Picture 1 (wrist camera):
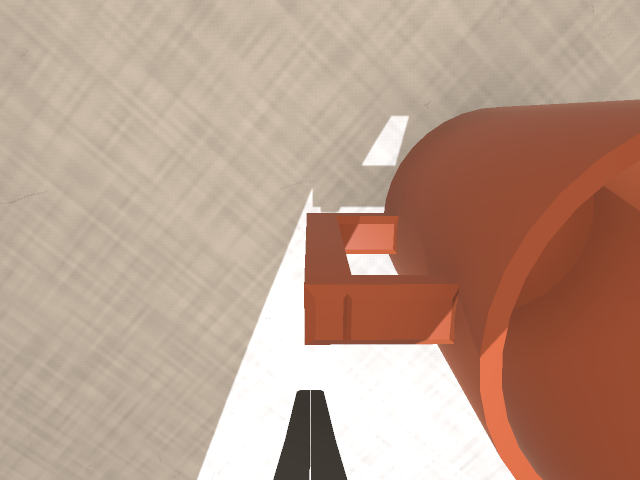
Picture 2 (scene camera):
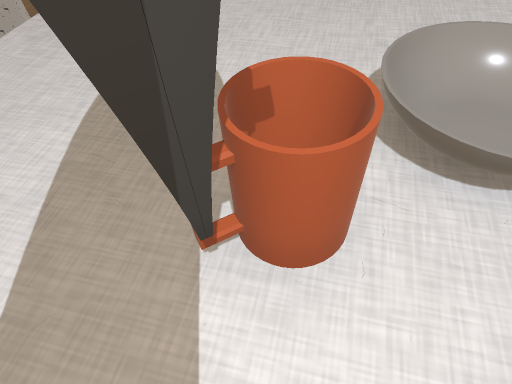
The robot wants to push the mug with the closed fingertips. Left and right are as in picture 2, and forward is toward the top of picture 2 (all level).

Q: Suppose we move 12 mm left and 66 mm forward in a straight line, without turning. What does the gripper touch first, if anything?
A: The mug
